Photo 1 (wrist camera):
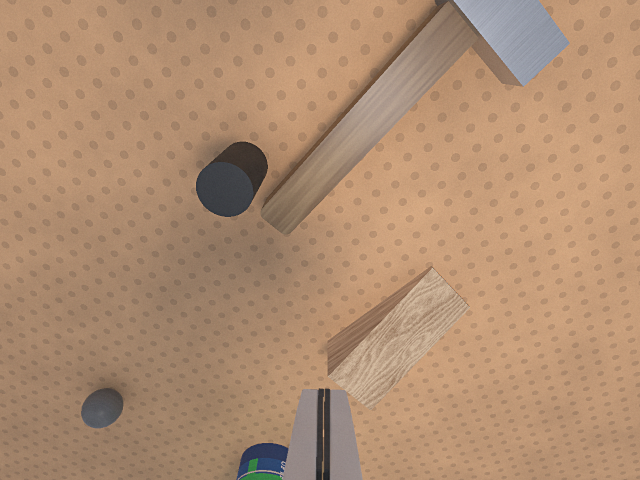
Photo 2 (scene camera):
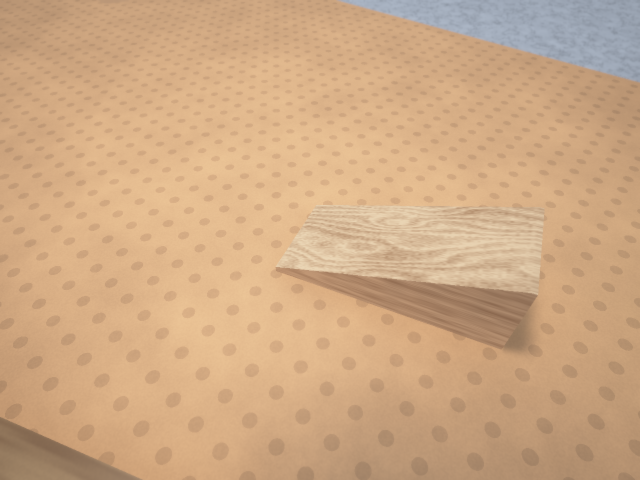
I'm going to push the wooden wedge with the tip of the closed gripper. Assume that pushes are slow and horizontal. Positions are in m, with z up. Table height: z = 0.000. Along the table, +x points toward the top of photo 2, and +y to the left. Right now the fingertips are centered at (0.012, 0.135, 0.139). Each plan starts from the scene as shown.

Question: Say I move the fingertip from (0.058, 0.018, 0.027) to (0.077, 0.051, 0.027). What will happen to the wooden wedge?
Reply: It slides along with almost no turn.

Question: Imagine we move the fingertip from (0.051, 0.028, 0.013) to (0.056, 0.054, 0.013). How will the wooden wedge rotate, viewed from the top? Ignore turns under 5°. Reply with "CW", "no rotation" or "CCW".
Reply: CW

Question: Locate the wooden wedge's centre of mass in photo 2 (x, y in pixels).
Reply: (430, 260)
